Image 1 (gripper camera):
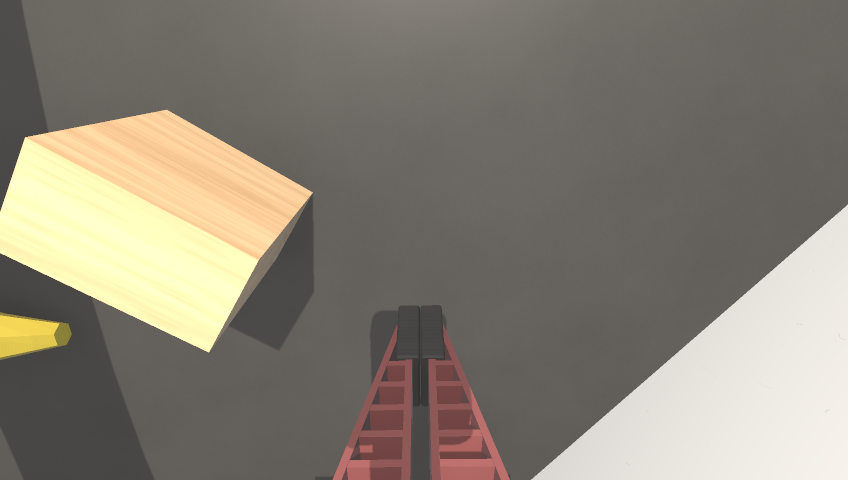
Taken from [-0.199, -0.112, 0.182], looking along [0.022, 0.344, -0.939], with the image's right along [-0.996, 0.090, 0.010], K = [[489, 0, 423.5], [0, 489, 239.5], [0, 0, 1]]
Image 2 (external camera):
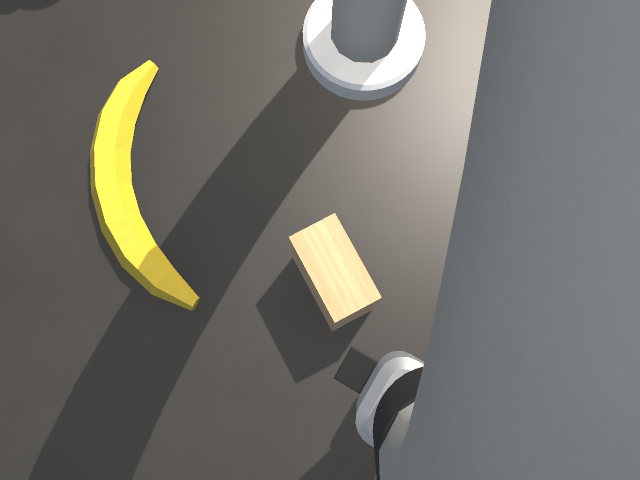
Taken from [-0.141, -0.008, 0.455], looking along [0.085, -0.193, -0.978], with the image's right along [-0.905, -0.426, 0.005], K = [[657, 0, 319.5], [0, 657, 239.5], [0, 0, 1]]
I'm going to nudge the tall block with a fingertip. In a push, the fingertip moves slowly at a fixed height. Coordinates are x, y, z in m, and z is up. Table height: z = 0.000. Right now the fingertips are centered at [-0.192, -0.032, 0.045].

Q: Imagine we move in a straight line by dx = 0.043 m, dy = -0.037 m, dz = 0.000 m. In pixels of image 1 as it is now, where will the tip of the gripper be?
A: [262, 231]

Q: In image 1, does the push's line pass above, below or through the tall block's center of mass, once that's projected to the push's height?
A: Above it

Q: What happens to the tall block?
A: It slides, and turns counterclockwise by about 10° (seen from above).

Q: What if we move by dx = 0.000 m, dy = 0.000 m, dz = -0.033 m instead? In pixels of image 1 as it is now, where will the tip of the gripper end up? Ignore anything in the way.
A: [420, 284]

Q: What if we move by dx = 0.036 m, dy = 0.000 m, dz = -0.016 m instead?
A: [318, 313]
